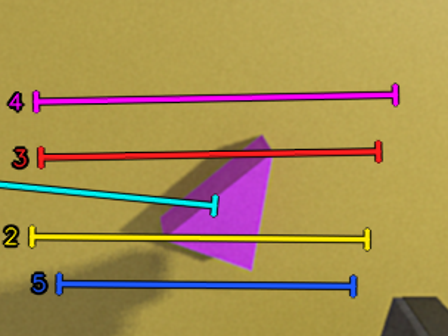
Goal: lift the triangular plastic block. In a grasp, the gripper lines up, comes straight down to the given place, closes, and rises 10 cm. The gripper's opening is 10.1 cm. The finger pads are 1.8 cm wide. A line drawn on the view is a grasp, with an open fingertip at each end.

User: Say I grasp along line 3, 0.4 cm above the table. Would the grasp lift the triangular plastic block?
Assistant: Yes.
